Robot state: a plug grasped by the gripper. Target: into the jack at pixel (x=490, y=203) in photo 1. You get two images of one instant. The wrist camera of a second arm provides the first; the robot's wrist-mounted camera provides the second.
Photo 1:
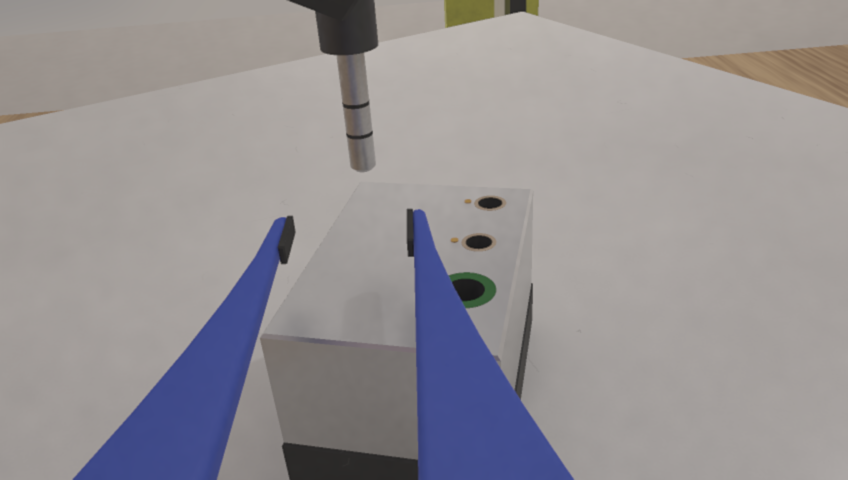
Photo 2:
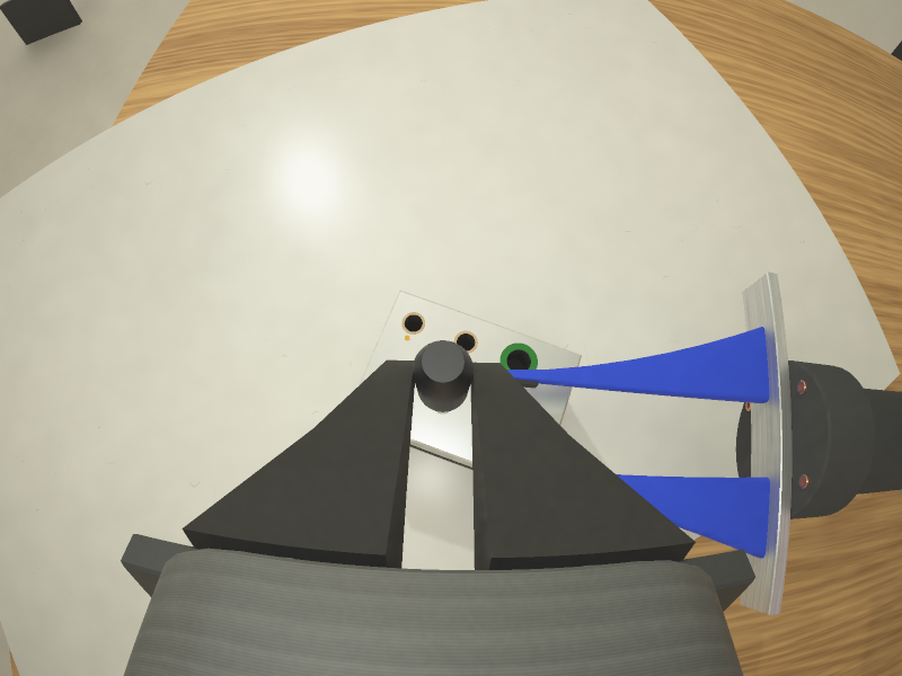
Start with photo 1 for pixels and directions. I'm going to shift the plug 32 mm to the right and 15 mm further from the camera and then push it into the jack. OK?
Yes. It's already straight, so go ahead.
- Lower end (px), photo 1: [363, 168]
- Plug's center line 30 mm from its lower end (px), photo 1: [349, 46]
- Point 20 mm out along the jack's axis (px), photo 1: [489, 136]
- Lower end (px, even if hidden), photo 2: [442, 404]
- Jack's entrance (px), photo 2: [413, 323]
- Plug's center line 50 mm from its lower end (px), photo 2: [443, 368]
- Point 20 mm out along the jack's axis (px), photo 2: [410, 304]
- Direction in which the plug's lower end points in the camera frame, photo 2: [-0.02, 0.31, 0.95]
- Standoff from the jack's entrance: 20 mm
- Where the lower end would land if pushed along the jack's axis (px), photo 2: [442, 413]
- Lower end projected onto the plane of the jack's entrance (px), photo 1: [371, 238]
